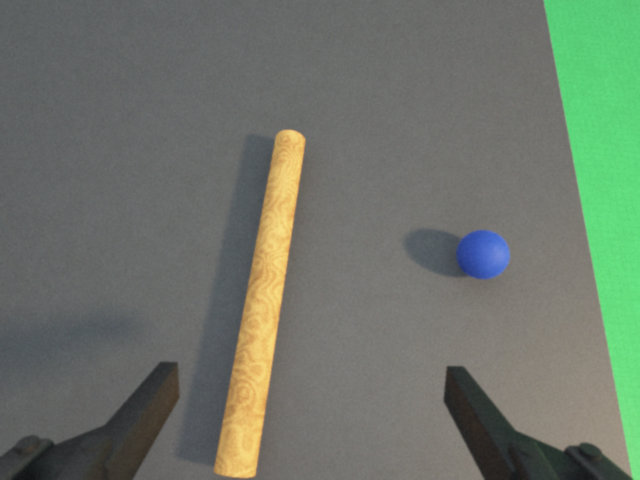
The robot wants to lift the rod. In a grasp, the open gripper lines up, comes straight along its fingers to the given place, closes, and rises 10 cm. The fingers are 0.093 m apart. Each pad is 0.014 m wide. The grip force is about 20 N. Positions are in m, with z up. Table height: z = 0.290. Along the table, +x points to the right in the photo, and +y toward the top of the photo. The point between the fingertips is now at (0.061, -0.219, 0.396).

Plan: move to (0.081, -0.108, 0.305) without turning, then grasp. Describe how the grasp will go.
A finger hits the rod on the way in.

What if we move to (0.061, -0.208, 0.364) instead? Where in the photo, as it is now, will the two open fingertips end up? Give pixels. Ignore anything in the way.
(205, 357) and (419, 360)

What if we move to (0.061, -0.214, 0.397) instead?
(180, 362) and (443, 366)

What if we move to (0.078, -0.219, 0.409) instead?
(221, 377) and (511, 381)

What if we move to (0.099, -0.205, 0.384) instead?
(290, 343) and (526, 346)
